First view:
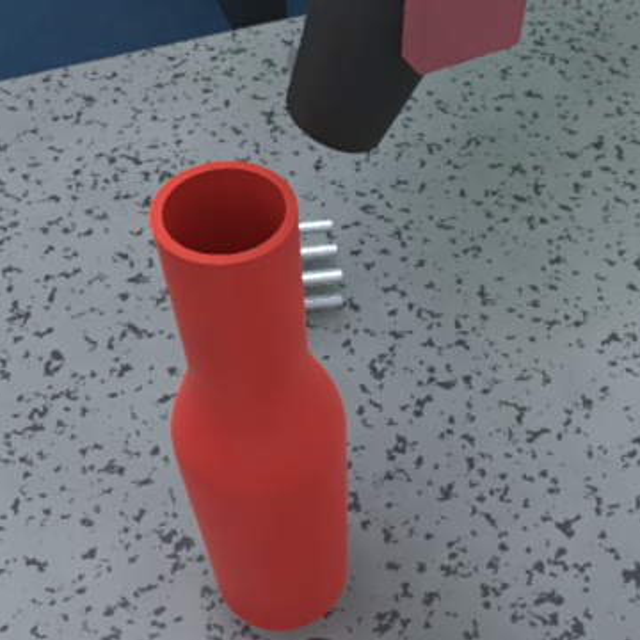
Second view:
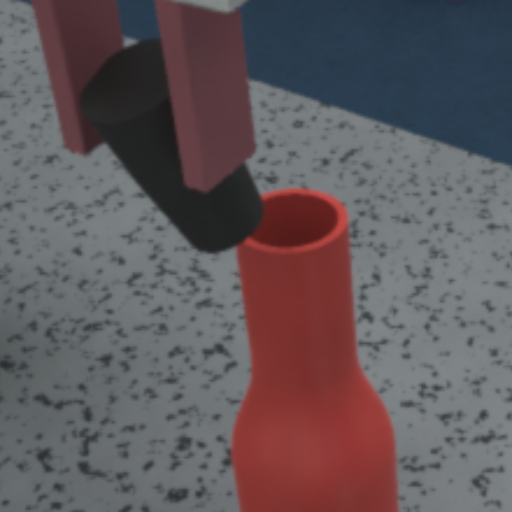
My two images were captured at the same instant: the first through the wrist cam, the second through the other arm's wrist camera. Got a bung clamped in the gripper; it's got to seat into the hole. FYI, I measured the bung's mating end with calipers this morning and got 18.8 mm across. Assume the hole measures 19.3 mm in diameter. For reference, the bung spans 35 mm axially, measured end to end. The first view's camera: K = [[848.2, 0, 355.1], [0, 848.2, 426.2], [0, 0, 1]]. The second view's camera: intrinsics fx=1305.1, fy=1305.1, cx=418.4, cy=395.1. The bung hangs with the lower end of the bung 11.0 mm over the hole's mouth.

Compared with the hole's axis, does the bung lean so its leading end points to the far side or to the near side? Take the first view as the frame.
far side
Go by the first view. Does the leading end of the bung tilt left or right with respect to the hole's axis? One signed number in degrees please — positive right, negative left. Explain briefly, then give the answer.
Leading end at (335, 115)
10 mm back along its center line: (360, 59)
If it were straight, that would be at (334, 54)
The difference has a component of 25.5 px right
At about 7.13 px/mm, that's 25.5 / 7.13 = 3.6 mm
Its top leans asin(3.6 / 10) = 21° that way, so its leading end points left
=> -21
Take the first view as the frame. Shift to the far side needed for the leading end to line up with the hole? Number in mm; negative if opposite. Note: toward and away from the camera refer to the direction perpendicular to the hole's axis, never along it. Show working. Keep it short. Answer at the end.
The first view: leading end at (335, 115), hole at (224, 210)
The second view: leading end at (225, 220), hole at (290, 219)
Let g be the gap along the axis, d the offset away from the first view's camera, and s the offset to the right in the first view
s ≈ 18.0 mm
In the first view it looks 11.4 mm out along the axis: 0.74 g + 0.67 d - 0.06 s = 11.4
In the second view it looks 0.9 mm out along the axis: 0.84 g - 0.46 d - 0.29 s = 0.9
Solving: g = 10.9 mm, d = 6.6 mm
=> -6.6
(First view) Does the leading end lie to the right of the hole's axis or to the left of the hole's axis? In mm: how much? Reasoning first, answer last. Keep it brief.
Leading end at (335, 115), hole at (224, 210)
Gap along the axis ≈ 11.0 mm
Pushed straight in, it lands at (336, 173)
Its miss has a component of 114.8 px right
Scale that way ≈ 6.37 px/mm
Offset = 114.8 / 6.37 = 18.0 mm
=> right, 18.0 mm
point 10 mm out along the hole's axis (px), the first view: (215, 157)
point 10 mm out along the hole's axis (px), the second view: (285, 176)
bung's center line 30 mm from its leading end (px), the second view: (147, 100)
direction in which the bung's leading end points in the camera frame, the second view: [0.32, 0.57, 0.76]
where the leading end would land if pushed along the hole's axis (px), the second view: (232, 269)
